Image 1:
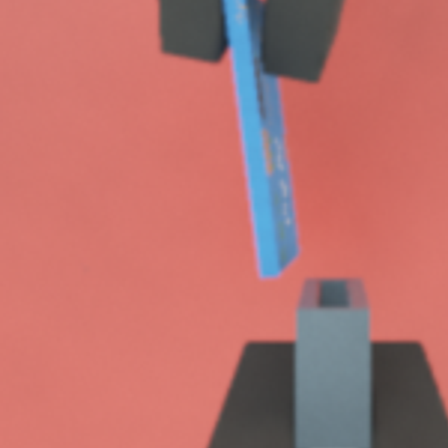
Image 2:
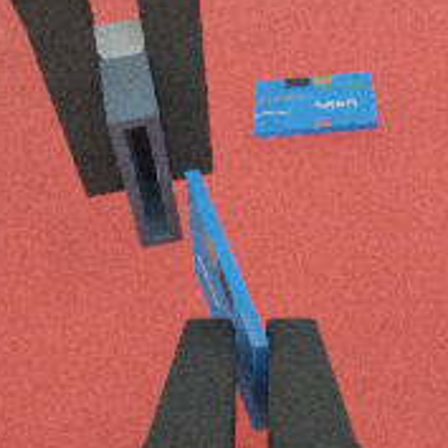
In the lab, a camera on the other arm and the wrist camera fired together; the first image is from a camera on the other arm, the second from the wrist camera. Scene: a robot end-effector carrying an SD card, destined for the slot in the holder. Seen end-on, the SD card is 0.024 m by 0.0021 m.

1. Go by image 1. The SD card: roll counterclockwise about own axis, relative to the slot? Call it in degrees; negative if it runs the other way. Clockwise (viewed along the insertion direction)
-3
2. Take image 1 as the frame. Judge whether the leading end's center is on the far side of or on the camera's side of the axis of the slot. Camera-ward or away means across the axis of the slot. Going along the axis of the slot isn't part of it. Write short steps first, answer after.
Image 1: leading end at (282, 266), slot at (333, 291)
Image 2: leading end at (195, 221), slot at (149, 187)
Let g be the gap along the axis, d the offset away from image 1's camera, and s the offset to the right in image 1
s ≈ -5.8 mm
In image 1 it looks 3.0 mm out along the axis: 0.99 g + 0.12 d = 3.0
In image 2 it looks 6.6 mm out along the axis: 0.74 g + 0.67 d + 0.05 s = 6.6
Solving: g = 2.1 mm, d = 8.0 mm
Final answer: far side
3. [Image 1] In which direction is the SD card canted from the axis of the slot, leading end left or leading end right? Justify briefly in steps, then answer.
Leading end at (282, 266)
30 mm back along its center line: (250, 10)
If it were straight, that would be at (281, 9)
The difference has a component of 31.3 px left
At about 8.63 px/mm, that's 31.3 / 8.63 = 3.6 mm
Its back end leans asin(3.6 / 30) = 7° that way, so its leading end points right
Final answer: right
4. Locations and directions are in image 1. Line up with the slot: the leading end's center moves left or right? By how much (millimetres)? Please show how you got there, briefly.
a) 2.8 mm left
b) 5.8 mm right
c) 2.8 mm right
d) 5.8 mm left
Leading end at (282, 266), slot at (333, 291)
Gap along the axis ≈ 2.0 mm
Pushed straight in, it lands at (282, 283)
Its miss has a component of 50.8 px left
Scale that way ≈ 8.73 px/mm
Offset = 50.8 / 8.73 = 5.8 mm
Final answer: b
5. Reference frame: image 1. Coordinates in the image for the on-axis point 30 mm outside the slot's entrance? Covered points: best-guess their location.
(333, 16)
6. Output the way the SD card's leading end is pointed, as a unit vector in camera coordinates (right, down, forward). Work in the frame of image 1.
[0.12, 0.99, 0.08]
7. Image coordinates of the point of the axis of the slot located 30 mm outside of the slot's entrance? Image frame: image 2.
(177, 354)
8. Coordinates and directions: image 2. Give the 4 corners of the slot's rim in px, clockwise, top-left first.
(124, 131), (146, 127), (170, 235), (151, 239)
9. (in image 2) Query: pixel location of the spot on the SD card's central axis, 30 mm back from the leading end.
(255, 379)
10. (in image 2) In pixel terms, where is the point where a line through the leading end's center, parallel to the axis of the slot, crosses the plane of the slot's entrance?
(193, 212)
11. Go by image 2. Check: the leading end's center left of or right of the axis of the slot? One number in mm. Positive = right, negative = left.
6.1
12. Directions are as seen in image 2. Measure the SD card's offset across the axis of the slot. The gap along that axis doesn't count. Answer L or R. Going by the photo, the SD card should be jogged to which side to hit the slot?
L
